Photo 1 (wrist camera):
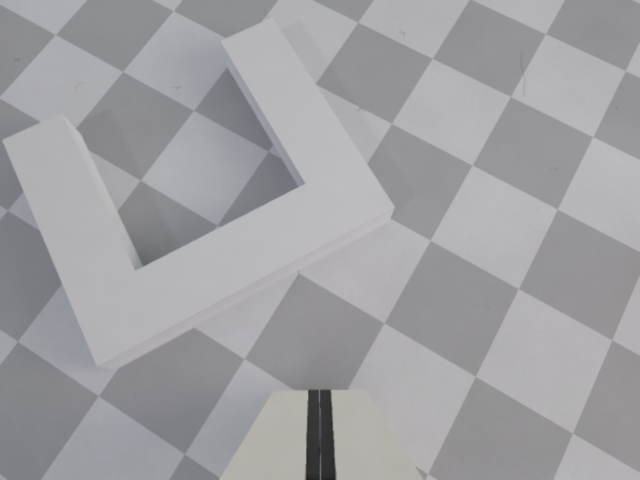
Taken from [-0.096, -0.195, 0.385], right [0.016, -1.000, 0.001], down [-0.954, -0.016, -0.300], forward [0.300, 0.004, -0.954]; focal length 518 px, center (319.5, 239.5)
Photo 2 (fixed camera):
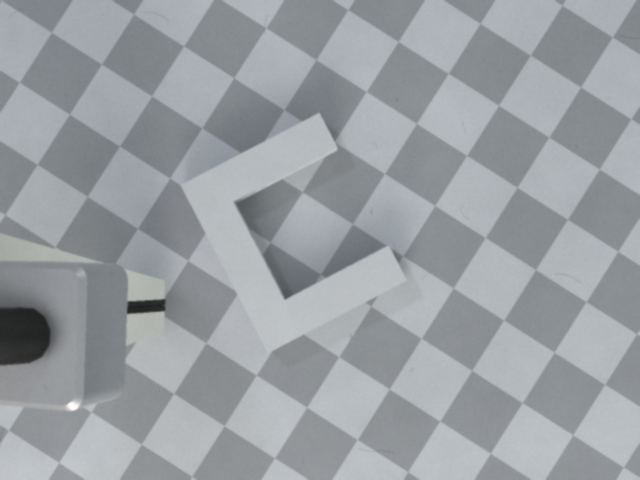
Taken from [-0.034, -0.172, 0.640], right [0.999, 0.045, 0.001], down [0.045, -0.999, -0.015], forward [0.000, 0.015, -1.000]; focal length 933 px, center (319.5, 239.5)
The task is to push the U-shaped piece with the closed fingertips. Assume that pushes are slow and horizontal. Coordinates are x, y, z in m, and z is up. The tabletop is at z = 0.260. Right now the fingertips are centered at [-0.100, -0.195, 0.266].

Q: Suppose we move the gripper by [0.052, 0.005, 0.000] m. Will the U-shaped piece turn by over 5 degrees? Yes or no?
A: Yes
